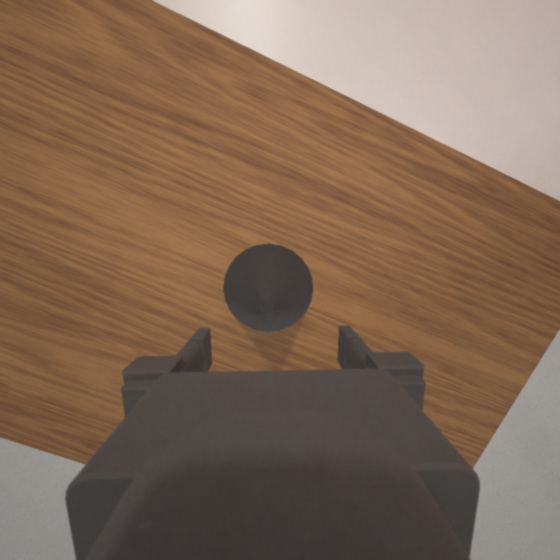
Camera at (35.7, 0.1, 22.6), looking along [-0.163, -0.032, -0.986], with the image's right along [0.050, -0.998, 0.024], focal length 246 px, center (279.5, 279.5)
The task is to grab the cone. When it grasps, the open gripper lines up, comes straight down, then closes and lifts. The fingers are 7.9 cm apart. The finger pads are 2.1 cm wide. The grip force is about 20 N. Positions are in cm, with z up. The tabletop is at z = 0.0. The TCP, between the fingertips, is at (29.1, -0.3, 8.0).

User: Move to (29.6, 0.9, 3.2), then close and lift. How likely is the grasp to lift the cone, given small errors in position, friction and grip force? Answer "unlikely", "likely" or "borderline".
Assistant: borderline

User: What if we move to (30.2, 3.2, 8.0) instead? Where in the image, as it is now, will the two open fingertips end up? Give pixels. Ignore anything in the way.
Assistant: (153, 326) and (283, 325)

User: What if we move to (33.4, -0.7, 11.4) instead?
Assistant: (201, 291) and (372, 289)

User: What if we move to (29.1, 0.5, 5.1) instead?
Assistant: (210, 328) and (317, 327)

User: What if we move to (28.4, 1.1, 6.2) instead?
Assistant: (197, 343) and (310, 341)
